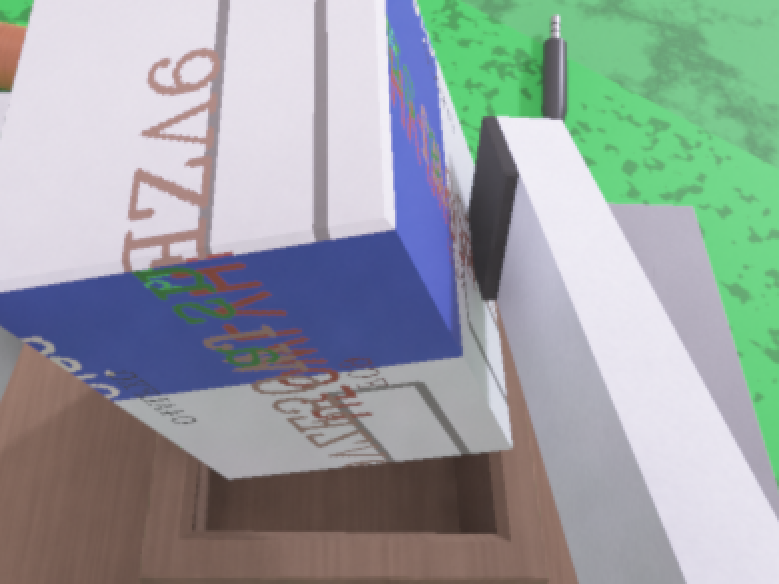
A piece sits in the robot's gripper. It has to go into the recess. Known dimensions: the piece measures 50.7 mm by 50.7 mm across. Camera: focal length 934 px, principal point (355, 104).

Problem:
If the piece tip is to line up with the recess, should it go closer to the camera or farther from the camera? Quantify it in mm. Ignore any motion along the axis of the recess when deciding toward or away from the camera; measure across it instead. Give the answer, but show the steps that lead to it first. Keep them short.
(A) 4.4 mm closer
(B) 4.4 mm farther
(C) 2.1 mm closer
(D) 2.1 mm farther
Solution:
Tip at (363, 326), recess at (346, 382)
Gap along the axis ≈ 15.1 mm
Pushed straight in, it lands at (357, 362)
Its miss has a component of 20.9 px farther from the camera
Scale that way ≈ 4.72 px/mm
Offset = 20.9 / 4.72 = 4.4 mm
Answer: A

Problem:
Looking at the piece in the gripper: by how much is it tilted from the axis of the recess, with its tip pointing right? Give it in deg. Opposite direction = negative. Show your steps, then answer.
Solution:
Tip at (363, 326)
50 mm back along its center line: (270, 196)
If it were straight, that would be at (390, 166)
The difference has a component of 113.5 px left
At about 6.75 px/mm, that's 113.5 / 6.75 = 16.8 mm
Its top leans asin(16.8 / 50) = 20° that way, so its tip points right
Answer: 20

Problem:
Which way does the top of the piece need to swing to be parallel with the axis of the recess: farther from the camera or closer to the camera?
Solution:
Farther

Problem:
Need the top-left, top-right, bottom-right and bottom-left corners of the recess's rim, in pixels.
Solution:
(217, 257), (471, 265), (499, 530), (190, 527)

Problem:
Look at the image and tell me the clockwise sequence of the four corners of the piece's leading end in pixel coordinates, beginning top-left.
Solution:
(248, 232), (478, 194), (507, 445), (235, 474)

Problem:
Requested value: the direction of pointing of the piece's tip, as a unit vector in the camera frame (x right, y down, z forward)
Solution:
[0.28, 0.57, 0.77]

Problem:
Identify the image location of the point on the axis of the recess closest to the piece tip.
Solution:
(351, 346)

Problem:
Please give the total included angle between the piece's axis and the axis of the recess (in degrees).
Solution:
21 degrees
